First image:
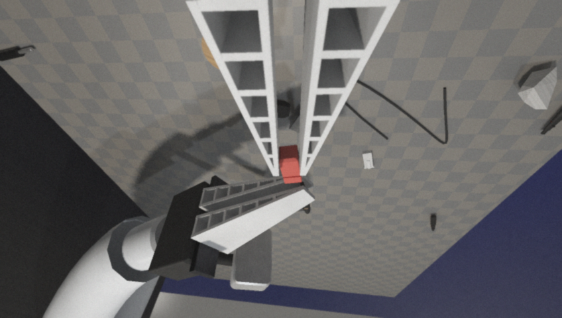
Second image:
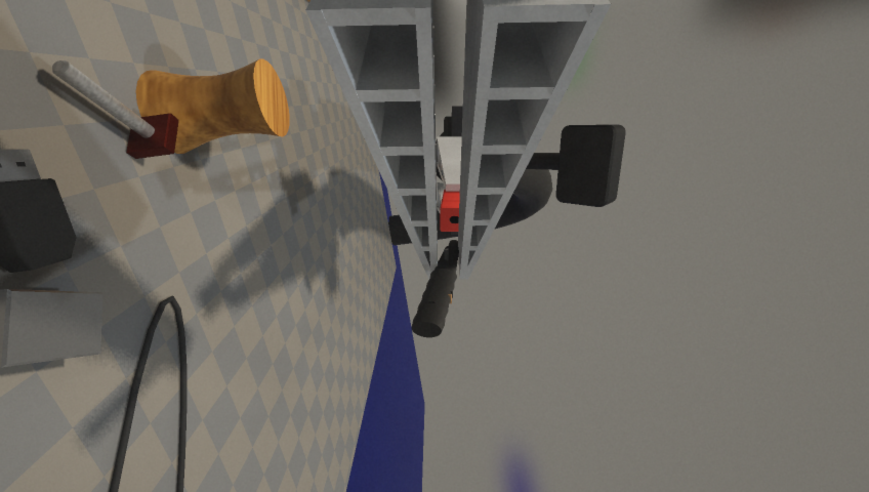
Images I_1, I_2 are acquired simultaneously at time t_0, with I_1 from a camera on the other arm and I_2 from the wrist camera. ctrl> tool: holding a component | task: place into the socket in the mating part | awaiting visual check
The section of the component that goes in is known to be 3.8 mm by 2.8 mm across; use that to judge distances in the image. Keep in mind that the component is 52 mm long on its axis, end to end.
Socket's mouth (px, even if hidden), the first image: [293, 175]
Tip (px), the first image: [302, 183]
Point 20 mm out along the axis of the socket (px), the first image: [296, 190]
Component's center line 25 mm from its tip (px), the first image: [304, 197]
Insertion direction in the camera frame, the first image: [-0.16, -0.59, -0.79]
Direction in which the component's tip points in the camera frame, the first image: [-0.16, -0.51, -0.85]
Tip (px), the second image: [454, 242]
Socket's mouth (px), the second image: [454, 219]
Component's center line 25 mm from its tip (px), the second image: [443, 276]
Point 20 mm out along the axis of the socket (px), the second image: [452, 241]
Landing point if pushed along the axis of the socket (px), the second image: [455, 230]
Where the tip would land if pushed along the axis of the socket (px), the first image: [300, 174]

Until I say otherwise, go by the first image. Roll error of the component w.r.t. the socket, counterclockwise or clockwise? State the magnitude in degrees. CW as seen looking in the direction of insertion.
Hard to tell from this view: probably between 22 degrees clockwise and 6 degrees counterclockwise. I'd look again from closer, or from another side.

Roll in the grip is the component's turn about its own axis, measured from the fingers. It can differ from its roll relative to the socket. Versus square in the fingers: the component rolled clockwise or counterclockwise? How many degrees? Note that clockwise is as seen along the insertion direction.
Hard to tell from this view: probably between 10 degrees clockwise and 19 degrees counterclockwise. A closer look or another angle would help.

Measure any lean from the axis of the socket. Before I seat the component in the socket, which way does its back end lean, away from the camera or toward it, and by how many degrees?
Away from the camera, by 6 degrees.

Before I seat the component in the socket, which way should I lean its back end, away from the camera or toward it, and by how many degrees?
Toward the camera, by 6 degrees.
